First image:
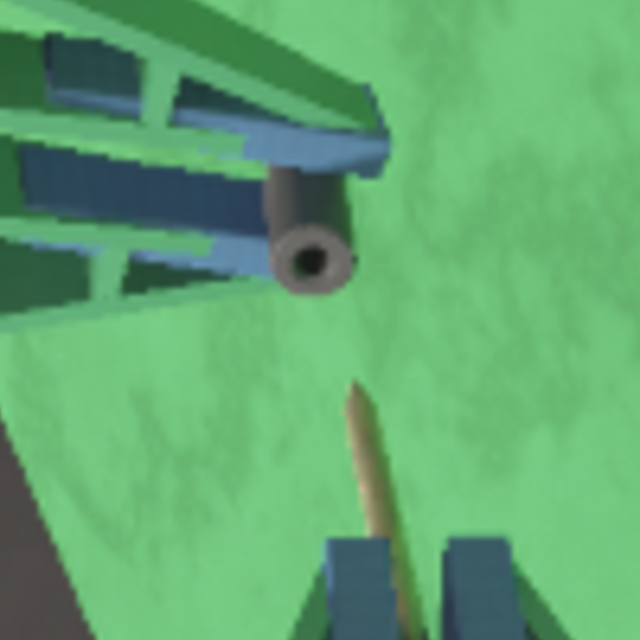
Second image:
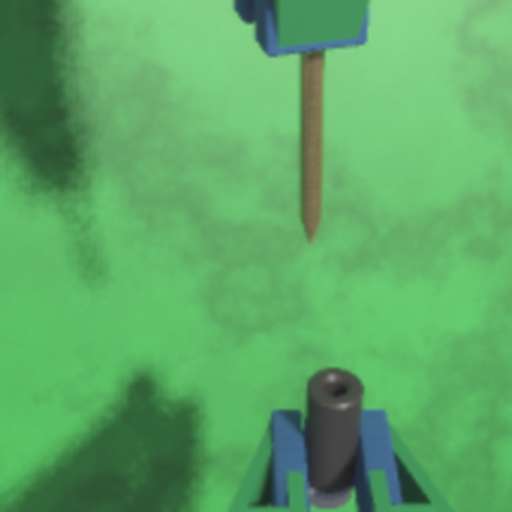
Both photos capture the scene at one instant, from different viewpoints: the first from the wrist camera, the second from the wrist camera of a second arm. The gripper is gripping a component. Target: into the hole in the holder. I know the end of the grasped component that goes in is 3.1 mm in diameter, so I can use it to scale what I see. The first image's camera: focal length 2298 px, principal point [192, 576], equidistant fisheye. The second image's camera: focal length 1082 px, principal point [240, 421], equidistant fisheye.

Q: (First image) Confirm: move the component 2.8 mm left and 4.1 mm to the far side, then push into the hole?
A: No. Tilt the component's back end 3.9° left, pivoting on its tip. Then make that move, and slide it straight in.
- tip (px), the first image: [353, 380]
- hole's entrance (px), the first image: [313, 264]
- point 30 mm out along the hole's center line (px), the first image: [328, 442]
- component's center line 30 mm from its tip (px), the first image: [400, 593]
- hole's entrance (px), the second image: [335, 385]
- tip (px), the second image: [310, 243]
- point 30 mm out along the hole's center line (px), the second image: [347, 227]
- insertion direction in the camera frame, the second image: [0.00, 0.69, 0.73]
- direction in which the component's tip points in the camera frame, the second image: [0.03, 0.73, 0.68]
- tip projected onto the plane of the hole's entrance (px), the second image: [303, 380]
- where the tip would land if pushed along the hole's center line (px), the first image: [338, 227]
